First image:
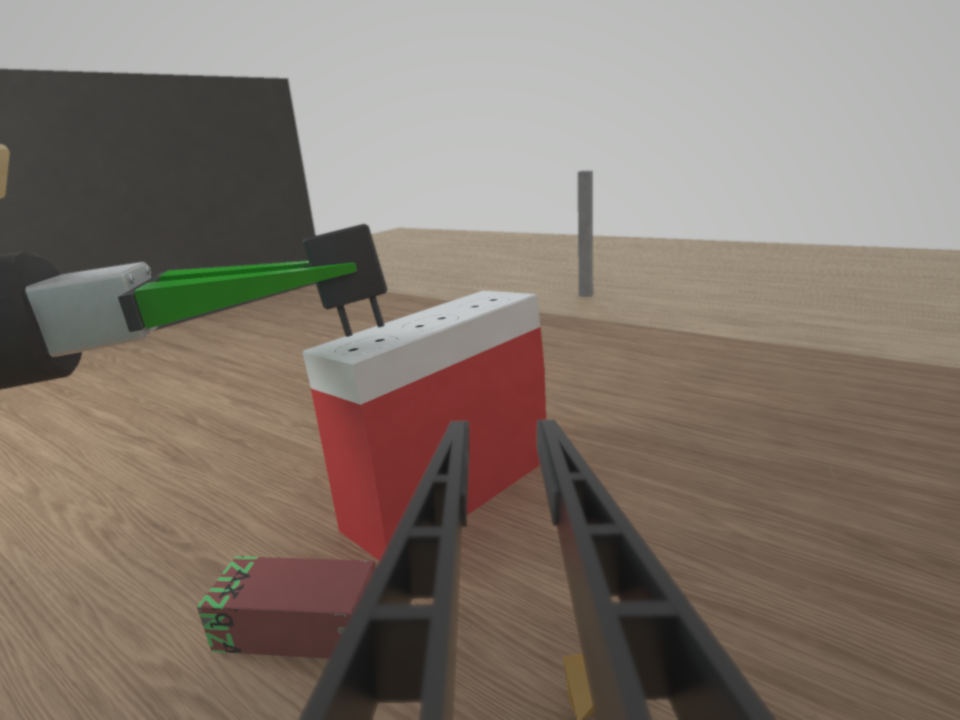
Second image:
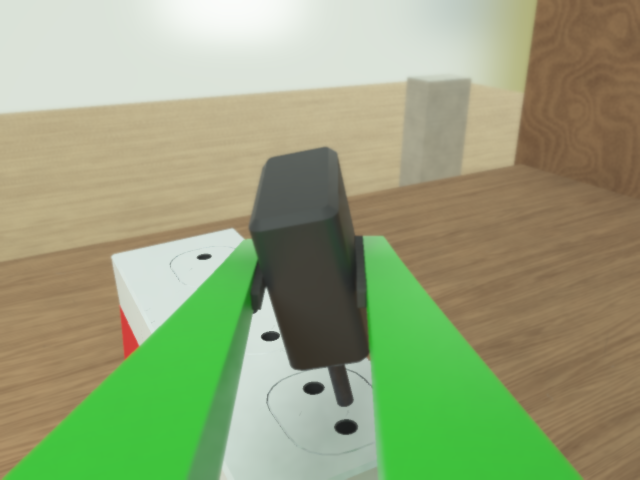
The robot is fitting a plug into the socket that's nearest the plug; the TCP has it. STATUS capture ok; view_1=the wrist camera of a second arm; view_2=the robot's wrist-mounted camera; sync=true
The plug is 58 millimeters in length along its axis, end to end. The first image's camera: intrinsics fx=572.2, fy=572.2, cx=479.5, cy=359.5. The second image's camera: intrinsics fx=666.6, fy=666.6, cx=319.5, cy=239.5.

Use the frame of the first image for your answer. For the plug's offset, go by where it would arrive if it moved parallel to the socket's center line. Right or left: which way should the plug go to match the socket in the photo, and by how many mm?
Left, 0.8 mm
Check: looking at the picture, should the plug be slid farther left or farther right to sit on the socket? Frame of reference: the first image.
Farther left
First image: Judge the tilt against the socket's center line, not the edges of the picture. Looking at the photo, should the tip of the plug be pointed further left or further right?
It should be pointed further left.
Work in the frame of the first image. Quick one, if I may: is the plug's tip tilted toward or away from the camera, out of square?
Toward
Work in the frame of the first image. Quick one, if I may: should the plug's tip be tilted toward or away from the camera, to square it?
Away
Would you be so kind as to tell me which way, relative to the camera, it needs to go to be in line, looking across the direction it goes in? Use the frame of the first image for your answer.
Away from the camera
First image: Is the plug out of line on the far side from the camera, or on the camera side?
On the camera side, 4.5 mm.
